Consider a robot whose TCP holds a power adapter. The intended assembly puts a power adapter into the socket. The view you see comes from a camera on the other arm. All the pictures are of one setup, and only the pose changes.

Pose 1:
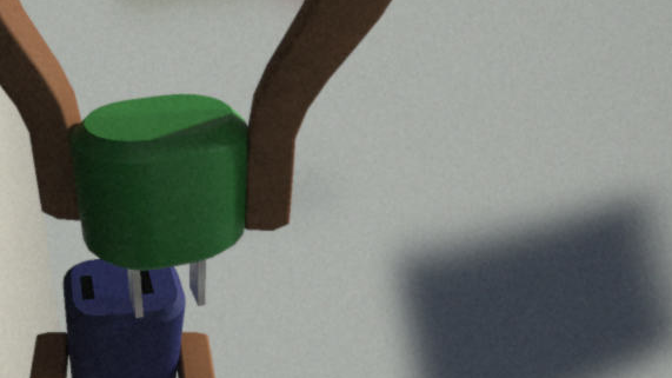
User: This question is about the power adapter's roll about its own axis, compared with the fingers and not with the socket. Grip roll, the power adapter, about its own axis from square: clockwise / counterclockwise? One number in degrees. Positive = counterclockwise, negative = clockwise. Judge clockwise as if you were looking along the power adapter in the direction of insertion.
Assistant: 23
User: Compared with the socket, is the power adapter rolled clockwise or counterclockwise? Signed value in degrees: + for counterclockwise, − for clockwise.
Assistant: 2
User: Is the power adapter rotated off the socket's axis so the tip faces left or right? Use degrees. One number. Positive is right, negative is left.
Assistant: 5
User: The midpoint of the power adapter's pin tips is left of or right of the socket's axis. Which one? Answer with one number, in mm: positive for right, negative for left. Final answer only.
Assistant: 10.8
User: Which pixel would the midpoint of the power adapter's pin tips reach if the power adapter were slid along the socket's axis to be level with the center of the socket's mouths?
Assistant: [166, 312]
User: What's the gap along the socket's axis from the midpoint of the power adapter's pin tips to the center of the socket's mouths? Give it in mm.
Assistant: 2.7 mm

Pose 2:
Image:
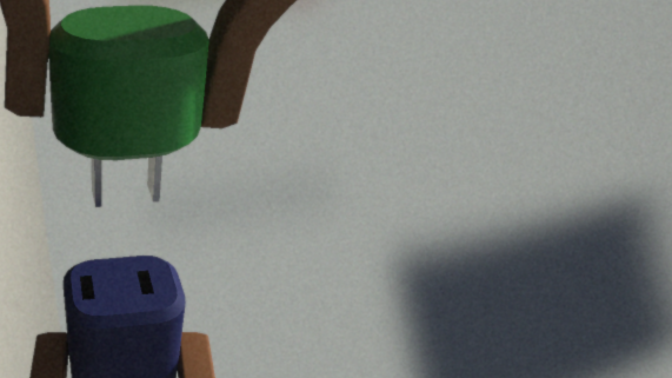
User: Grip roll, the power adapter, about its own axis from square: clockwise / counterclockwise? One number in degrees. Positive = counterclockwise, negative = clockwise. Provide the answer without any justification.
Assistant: 3
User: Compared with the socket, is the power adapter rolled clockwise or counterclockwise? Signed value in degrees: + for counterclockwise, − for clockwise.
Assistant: 1
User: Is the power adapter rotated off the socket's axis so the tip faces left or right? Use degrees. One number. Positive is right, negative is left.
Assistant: 0
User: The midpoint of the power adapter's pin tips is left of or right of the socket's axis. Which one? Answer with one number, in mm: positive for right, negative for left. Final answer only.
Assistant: 1.8
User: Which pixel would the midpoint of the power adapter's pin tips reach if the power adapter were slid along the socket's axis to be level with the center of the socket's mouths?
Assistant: [124, 244]
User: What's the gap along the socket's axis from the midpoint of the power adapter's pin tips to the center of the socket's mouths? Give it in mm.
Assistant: 13.6 mm

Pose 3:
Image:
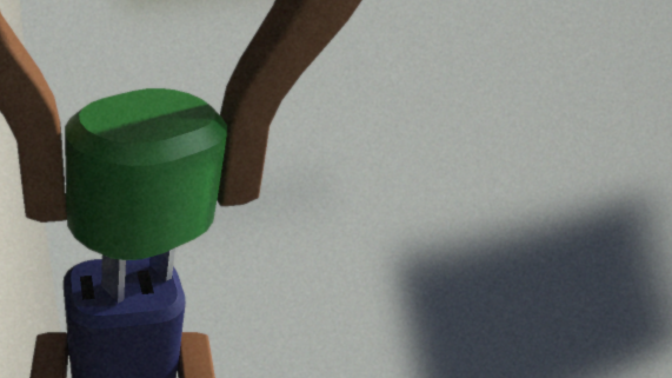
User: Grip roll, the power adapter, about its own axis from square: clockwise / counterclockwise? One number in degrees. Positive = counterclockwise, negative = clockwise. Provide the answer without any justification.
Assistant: 26
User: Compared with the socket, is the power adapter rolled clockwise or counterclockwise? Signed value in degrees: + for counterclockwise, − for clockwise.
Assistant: 26
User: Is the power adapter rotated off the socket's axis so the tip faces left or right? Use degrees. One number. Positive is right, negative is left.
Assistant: -1
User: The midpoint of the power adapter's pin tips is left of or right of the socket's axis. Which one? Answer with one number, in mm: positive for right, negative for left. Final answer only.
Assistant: 4.4
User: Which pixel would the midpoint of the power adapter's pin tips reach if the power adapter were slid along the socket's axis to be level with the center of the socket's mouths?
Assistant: [136, 284]
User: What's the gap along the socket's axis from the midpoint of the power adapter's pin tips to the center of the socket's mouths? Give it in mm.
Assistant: 0.3 mm

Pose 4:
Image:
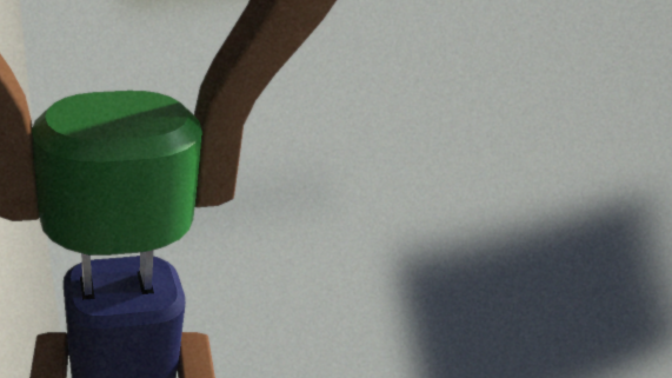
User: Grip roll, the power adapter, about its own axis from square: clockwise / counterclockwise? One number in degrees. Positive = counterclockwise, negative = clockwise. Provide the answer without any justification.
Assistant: 0
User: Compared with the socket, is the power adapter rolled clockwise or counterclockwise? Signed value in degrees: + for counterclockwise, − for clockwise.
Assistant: 0
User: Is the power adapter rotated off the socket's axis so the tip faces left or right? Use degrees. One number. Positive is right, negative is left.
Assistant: 0
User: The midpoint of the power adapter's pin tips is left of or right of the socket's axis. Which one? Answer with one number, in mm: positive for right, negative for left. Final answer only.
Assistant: 0.0
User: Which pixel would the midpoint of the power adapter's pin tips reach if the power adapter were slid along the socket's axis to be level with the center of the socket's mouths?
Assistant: [116, 284]
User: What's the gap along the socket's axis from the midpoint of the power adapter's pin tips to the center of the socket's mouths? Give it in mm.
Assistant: 0.5 mm

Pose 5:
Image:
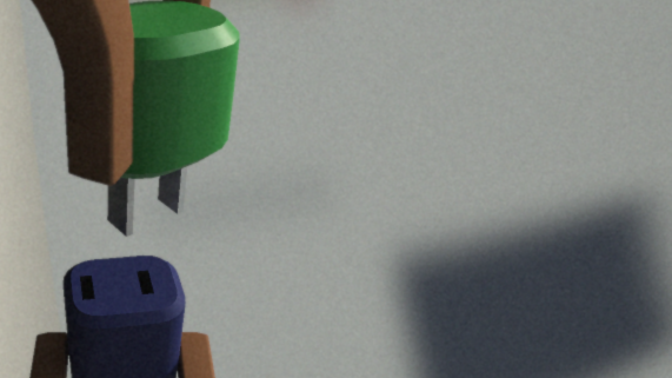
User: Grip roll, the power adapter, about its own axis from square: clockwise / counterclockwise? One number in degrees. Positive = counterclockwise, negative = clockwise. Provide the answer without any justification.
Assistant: -29
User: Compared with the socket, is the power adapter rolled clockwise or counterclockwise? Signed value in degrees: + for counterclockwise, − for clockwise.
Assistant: 28
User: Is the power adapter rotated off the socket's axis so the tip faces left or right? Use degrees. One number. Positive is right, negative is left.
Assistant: -1
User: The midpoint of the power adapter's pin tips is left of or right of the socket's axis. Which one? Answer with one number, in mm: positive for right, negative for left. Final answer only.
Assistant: 5.8
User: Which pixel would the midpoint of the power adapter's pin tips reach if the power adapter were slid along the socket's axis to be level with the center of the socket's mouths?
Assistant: [143, 281]
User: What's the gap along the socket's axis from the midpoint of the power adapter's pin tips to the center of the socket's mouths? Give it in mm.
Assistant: 17.6 mm

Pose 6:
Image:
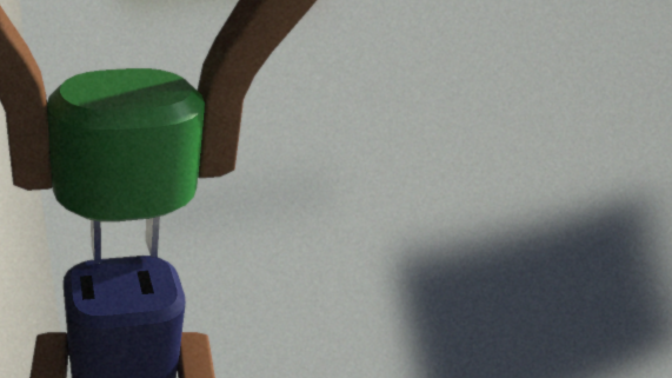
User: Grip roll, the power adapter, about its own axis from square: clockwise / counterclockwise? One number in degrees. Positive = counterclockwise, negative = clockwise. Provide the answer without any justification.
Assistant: 2
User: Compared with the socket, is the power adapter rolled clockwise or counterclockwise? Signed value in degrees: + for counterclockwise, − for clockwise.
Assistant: 2
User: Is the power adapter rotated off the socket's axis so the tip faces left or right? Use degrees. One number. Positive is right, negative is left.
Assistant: 0
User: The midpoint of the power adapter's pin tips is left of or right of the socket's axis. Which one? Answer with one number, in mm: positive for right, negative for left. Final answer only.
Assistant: 1.6
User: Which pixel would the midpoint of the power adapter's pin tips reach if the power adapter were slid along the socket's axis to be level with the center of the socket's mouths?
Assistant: [123, 257]
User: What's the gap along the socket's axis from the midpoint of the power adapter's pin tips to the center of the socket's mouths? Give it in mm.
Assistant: 1.4 mm

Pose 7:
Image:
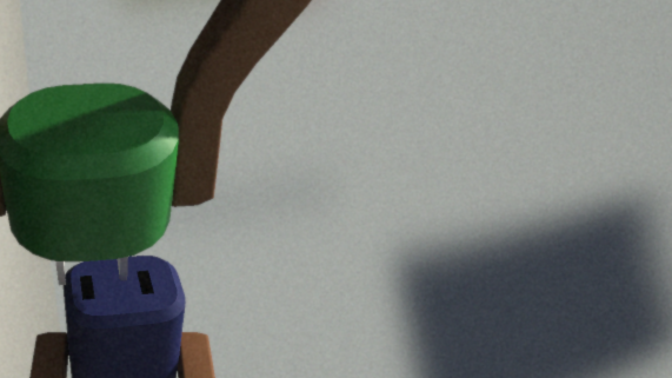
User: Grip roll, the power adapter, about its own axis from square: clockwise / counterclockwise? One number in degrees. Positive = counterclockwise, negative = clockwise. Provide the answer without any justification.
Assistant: 0
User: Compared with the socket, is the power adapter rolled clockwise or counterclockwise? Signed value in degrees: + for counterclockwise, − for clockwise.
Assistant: -2
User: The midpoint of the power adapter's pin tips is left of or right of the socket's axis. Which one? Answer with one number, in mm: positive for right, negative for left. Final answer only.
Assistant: -5.2
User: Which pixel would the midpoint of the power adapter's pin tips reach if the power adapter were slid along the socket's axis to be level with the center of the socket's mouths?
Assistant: [92, 287]
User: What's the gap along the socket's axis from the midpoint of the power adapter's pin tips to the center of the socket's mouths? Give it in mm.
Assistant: 4.6 mm

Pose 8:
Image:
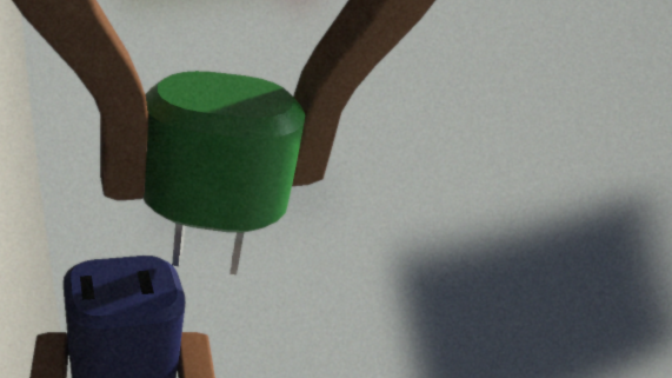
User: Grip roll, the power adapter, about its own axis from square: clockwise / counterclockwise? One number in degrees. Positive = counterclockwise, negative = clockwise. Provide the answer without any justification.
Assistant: -22
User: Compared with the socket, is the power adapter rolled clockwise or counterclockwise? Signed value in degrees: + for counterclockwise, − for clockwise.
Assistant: -22
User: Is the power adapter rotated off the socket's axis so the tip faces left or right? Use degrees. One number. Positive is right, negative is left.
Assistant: 0
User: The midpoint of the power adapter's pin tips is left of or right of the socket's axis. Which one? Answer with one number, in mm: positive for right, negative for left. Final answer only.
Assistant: 19.1
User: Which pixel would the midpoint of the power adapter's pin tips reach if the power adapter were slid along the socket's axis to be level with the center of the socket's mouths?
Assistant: [204, 272]
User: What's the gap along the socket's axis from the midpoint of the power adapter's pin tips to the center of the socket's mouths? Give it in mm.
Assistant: 3.0 mm
